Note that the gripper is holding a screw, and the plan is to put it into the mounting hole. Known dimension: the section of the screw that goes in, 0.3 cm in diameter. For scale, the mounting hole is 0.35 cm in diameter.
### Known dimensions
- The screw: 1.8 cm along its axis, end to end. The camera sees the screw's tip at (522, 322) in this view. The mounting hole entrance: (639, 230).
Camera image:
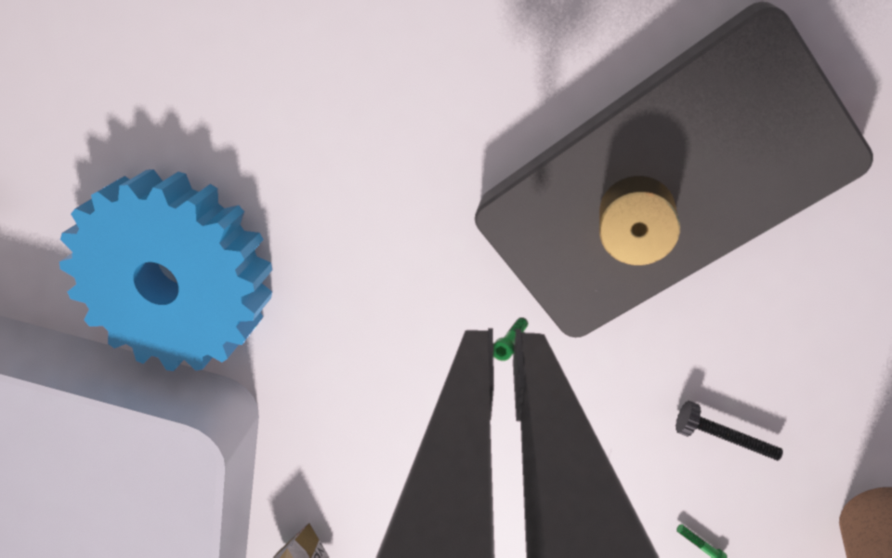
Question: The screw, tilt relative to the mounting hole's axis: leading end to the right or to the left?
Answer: right
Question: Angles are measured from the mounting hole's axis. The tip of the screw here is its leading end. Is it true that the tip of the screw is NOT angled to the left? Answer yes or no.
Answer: yes
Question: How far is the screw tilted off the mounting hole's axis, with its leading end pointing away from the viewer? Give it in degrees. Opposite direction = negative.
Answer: +9
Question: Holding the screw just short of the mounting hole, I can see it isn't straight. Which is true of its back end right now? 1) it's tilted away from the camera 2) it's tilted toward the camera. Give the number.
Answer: 2
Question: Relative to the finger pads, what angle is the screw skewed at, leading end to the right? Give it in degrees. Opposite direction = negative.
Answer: +18
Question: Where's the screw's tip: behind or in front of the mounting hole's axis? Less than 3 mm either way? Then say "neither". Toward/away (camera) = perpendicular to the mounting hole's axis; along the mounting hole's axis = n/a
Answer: behind
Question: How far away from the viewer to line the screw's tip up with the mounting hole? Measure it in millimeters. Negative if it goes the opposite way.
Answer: -20.3
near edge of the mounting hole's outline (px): (639, 222)
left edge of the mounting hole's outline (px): (631, 229)
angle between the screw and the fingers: 24°
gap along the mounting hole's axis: 8.8 mm
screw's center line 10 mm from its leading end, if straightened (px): (518, 345)
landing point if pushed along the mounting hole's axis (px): (525, 304)
